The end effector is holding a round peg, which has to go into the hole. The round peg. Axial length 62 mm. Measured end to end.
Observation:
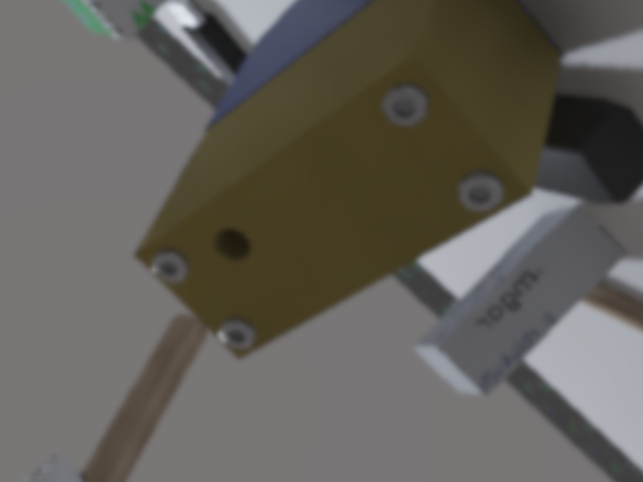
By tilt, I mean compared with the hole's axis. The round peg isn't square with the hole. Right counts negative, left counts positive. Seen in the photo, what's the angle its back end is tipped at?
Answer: 3°
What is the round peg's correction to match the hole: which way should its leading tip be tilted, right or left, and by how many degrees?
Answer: Left, 3 degrees
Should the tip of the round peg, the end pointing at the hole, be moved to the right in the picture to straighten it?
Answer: No
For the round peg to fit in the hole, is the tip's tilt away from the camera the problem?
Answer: No
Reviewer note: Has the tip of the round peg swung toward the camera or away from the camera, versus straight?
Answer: The tip has swung 8° toward the camera.
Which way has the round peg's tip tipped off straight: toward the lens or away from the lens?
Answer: Toward the lens, by 8°.
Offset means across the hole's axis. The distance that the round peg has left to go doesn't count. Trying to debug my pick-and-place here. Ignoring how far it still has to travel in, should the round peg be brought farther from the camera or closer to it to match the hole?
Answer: Farther
